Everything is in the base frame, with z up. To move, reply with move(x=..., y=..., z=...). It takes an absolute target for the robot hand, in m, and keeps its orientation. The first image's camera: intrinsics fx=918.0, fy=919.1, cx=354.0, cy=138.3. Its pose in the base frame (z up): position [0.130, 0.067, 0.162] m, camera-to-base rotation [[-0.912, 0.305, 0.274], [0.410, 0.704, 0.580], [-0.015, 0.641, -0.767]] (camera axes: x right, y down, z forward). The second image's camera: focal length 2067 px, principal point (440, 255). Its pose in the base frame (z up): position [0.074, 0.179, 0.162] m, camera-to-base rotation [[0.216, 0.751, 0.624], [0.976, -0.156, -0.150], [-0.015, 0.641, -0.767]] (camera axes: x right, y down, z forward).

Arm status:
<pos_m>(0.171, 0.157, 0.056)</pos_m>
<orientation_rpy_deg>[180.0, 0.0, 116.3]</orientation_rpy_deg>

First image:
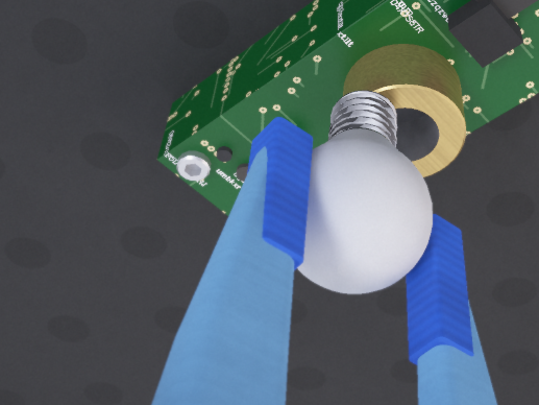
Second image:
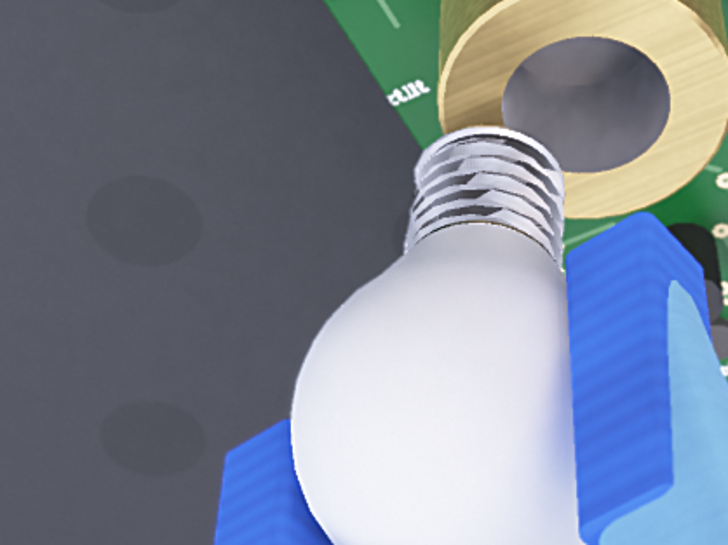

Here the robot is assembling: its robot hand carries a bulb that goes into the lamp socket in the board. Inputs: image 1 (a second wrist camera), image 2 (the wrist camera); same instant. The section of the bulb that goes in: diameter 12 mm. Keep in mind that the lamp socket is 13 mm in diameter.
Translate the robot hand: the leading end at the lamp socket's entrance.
move(x=0.167, y=0.165, z=0.054)
